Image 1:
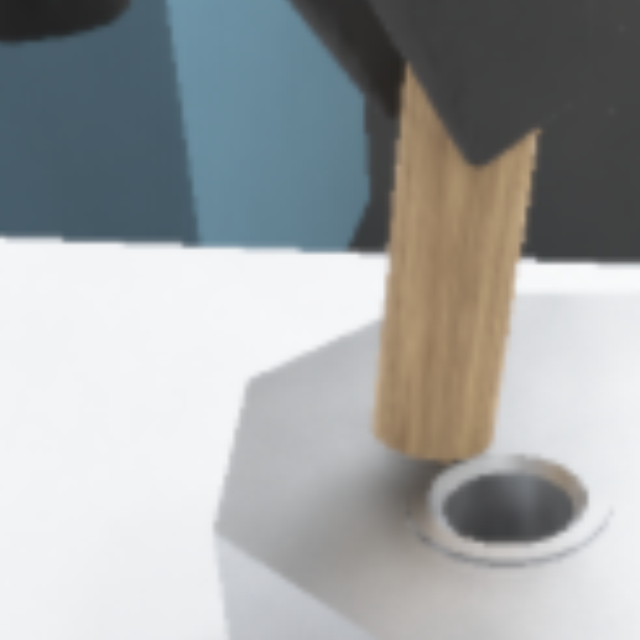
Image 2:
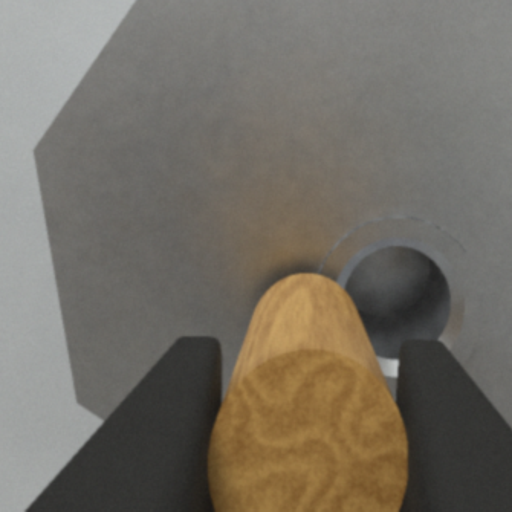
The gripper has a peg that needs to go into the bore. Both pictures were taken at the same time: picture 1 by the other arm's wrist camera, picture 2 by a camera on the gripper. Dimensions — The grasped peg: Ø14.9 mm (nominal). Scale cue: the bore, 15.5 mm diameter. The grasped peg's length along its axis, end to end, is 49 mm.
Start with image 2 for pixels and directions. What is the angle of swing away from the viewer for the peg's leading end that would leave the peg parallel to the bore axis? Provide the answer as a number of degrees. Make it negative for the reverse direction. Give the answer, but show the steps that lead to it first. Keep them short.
If it were straight, the peg would be seen about 20° from end-on
It's seen about 10° from end-on
Its tail end leans 20 - 10 = 10° toward the viewer, so its leading end points away from the viewer
Answer: -10

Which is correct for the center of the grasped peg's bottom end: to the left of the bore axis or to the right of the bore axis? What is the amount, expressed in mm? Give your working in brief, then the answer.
Leading end at [305, 332], bore at [398, 306]
Gap along the axis ≈ 3.2 mm
Pushed straight in, it lands at [305, 324]
Its miss has a component of 95.0 px to the left
Scale that way ≈ 7.22 px/mm
Offset = 95.0 / 7.22 = 13.2 mm
Answer: 13.2 mm left
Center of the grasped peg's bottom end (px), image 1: [432, 431]
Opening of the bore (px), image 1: [508, 497]
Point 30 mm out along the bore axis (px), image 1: [507, 266]
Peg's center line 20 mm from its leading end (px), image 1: [451, 277]
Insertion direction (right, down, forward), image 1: [0.00, 0.82, 0.57]
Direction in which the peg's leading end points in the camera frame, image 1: [-0.14, 0.87, 0.48]
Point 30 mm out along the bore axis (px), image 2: [437, 406]
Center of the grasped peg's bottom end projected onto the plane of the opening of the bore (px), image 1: [433, 453]

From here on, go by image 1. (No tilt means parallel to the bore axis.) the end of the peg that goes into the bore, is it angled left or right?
left

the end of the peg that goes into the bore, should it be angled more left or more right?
right

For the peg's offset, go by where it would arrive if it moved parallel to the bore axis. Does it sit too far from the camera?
Yes.

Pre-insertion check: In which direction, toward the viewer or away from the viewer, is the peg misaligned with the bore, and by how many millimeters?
Away from the viewer, 9.8 mm
